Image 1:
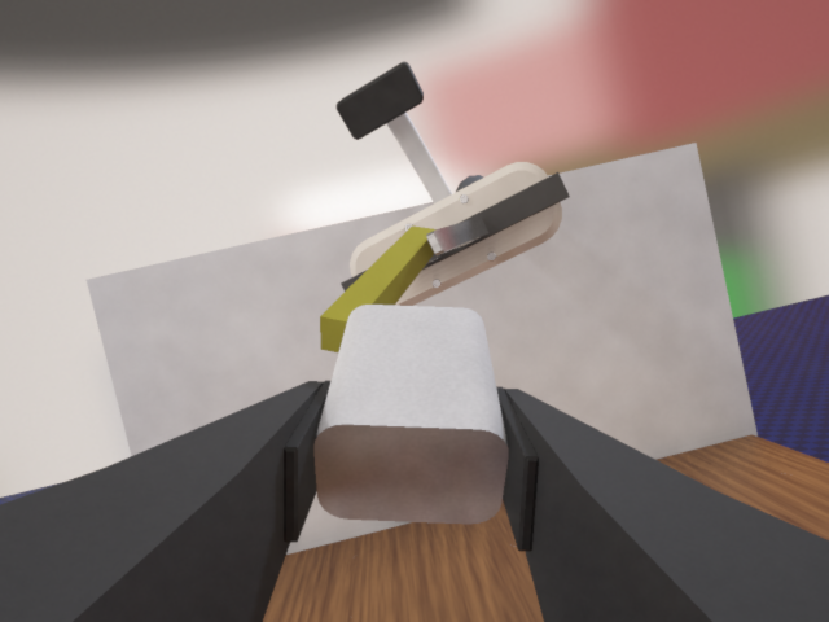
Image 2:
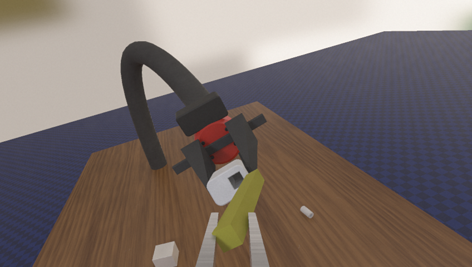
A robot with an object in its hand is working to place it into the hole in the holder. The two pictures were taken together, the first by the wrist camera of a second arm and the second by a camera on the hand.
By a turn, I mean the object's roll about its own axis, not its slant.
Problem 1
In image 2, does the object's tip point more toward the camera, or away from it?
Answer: away
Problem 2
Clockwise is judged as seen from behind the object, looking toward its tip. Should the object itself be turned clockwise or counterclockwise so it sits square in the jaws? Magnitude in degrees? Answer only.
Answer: clockwise, 32.5°
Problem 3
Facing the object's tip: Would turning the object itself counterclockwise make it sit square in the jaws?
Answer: yes
